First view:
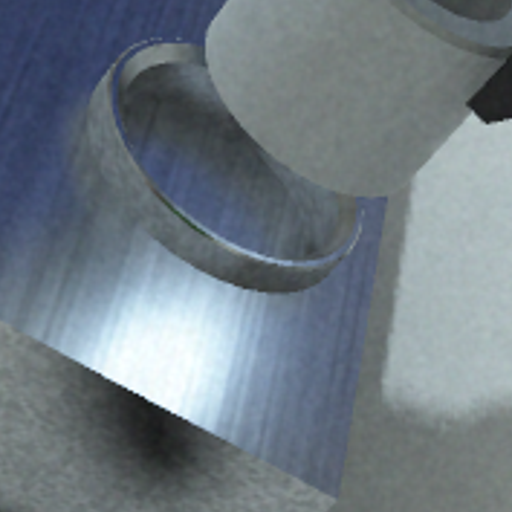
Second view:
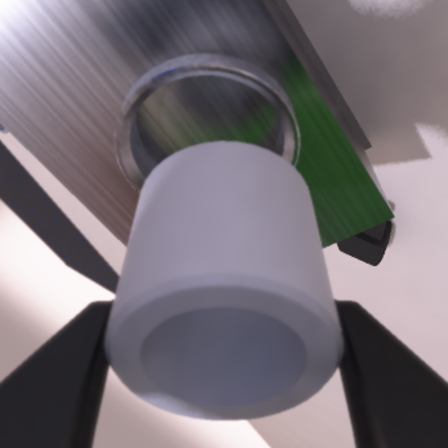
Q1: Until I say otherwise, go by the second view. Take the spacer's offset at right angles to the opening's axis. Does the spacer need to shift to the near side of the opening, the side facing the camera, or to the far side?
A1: near
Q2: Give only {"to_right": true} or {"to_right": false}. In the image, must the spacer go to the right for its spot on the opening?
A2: {"to_right": false}
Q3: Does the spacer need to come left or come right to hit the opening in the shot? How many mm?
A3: Left, 4.2 mm
